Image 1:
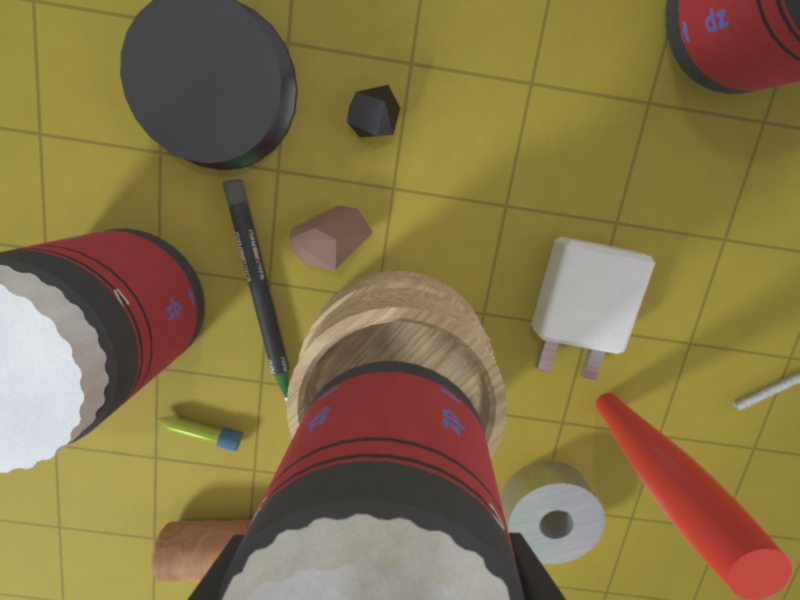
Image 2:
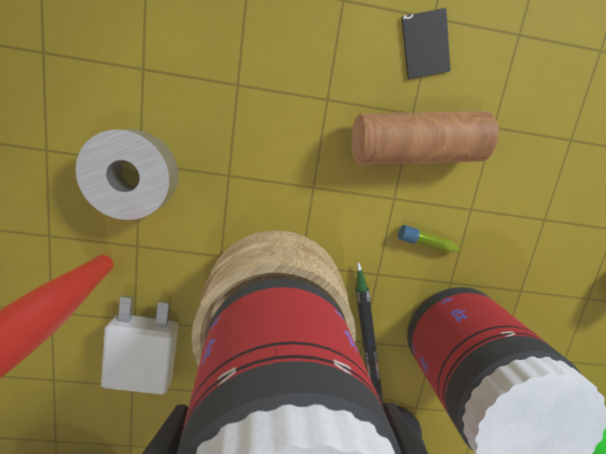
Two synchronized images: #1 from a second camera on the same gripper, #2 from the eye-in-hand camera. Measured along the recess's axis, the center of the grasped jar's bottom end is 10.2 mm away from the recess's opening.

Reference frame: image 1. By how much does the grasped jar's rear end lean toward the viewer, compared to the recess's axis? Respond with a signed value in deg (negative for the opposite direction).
+0.8

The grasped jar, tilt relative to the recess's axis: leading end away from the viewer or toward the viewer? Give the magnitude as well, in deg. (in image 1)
0.8° away

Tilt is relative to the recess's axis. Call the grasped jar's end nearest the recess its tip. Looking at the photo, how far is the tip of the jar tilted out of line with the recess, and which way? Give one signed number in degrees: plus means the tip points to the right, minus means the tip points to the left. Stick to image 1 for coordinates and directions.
2.9°

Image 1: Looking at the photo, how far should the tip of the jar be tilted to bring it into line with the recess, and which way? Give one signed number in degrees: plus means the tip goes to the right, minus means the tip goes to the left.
-2.9°

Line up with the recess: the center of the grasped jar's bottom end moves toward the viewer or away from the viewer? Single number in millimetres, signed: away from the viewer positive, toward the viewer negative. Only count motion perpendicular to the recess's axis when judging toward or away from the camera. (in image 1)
-7

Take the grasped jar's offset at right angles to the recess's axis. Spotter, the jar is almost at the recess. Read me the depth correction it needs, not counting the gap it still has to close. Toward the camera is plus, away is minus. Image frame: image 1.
+7 mm

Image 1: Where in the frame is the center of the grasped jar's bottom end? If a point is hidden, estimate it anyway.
[392, 444]

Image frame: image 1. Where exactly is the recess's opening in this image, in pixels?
[396, 412]

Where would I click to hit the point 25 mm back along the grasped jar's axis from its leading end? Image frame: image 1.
[387, 488]

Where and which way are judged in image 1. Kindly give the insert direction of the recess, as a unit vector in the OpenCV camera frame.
[0.00, -0.27, 0.96]

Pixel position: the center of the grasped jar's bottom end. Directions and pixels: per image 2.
[278, 340]

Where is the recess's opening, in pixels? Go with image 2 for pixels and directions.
[275, 341]

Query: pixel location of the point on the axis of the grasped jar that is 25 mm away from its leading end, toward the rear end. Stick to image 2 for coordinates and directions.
[281, 375]

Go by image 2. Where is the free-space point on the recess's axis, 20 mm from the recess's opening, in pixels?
[274, 366]

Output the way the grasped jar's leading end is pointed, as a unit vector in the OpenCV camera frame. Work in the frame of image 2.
[-0.12, -0.28, 0.95]

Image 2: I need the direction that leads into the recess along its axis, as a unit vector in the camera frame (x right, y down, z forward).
[-0.07, -0.26, 0.96]

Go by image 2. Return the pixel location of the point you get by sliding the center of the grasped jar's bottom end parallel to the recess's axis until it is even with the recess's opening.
[278, 328]

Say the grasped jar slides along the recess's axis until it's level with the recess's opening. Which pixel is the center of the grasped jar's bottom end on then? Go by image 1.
[392, 429]
